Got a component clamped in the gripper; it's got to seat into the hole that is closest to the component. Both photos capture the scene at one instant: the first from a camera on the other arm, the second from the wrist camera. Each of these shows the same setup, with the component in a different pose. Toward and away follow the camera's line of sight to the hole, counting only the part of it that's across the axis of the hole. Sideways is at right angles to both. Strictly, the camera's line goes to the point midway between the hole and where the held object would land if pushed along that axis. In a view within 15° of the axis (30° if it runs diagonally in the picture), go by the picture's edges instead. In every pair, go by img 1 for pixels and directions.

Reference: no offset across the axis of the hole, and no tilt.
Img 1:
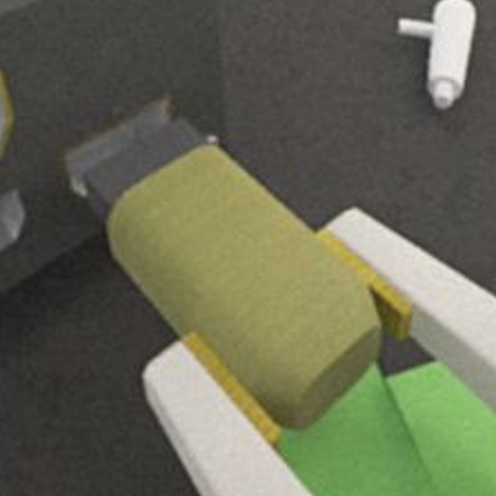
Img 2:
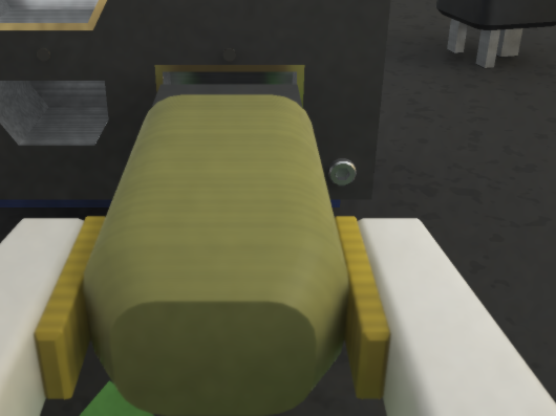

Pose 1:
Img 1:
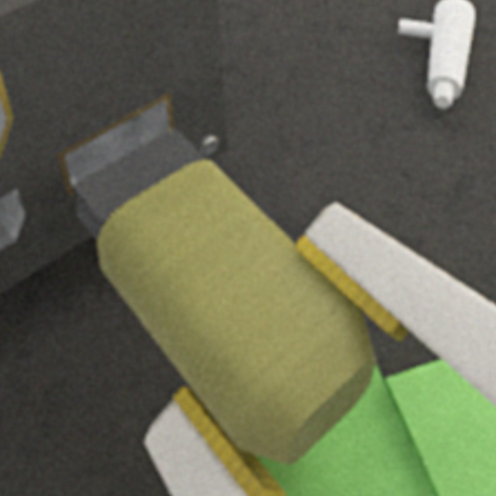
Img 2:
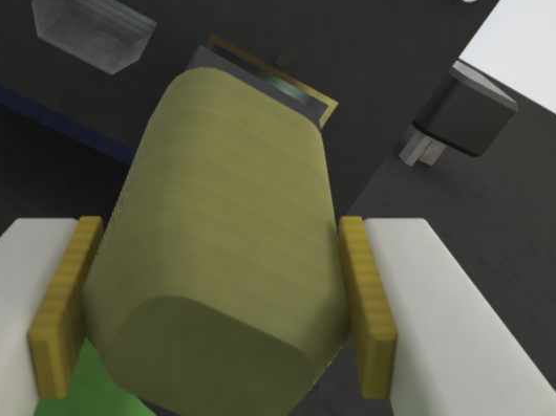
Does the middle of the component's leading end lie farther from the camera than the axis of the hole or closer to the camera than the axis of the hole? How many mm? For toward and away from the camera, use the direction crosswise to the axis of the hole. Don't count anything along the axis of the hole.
closer, 1.8 mm

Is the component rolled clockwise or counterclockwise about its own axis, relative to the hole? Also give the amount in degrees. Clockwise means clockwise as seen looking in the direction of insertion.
clockwise, 1.3°

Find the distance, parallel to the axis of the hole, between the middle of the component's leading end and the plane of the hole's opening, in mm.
6.8 mm

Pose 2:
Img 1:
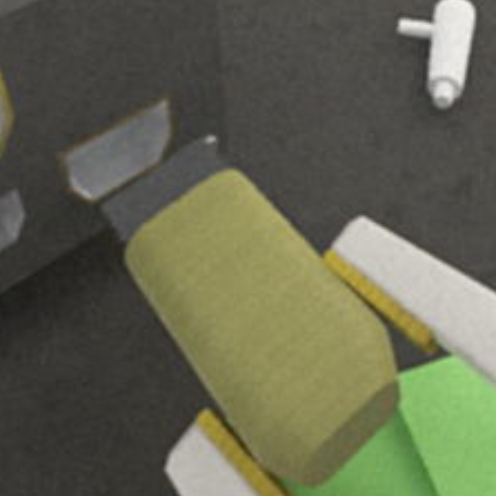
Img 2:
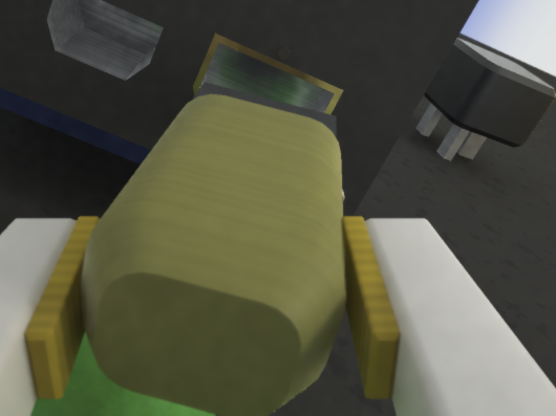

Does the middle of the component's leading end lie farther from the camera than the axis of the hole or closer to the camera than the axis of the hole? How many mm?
farther, 1.7 mm

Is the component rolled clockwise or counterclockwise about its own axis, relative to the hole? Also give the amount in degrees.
counterclockwise, 10.7°

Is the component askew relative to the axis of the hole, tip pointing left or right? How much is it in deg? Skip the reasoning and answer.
right, 4.3°

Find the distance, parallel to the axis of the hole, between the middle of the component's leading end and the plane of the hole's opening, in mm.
11.3 mm
